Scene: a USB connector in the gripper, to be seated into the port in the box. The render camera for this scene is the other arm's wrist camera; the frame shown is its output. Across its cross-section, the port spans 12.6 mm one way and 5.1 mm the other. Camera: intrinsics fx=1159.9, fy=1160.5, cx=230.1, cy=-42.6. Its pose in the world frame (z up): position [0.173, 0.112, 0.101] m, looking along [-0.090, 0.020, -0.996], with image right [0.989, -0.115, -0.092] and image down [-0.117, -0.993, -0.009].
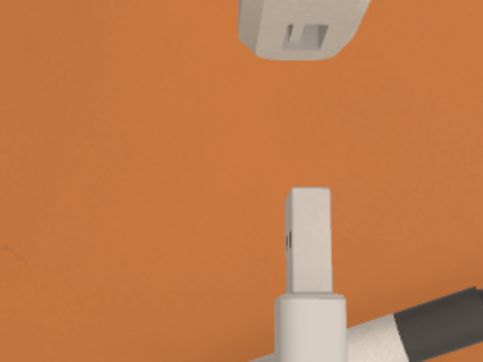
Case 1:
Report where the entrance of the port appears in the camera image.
[304, 37]
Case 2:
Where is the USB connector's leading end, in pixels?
[306, 193]
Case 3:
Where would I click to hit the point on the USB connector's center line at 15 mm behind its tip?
[308, 323]
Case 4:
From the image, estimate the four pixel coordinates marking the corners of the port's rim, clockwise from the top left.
[287, 24], [329, 24], [319, 50], [281, 50]
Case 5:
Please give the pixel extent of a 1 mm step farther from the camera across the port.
2.0
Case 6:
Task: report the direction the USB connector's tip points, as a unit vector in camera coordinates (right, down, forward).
[0.00, -0.95, 0.32]
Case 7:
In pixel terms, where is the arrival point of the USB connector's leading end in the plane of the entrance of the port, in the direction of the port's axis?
[304, 37]
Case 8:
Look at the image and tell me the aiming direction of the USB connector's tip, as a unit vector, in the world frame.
[0.09, 0.95, -0.31]
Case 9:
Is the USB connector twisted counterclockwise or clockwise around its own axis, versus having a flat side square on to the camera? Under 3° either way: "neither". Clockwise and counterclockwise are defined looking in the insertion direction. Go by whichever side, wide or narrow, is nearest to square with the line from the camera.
clockwise
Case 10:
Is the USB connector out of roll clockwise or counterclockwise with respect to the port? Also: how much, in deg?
0°
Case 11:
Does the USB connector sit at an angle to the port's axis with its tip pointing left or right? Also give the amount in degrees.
0°
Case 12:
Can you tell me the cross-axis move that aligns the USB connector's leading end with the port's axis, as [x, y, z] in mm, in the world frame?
[0.0, 0.0, 0.0]
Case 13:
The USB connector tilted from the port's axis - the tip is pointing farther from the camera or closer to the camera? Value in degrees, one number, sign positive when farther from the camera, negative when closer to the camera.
0
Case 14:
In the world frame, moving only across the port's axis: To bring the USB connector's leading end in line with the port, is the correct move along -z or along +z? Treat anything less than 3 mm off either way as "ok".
ok
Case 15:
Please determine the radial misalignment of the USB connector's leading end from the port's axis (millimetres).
0.0 mm
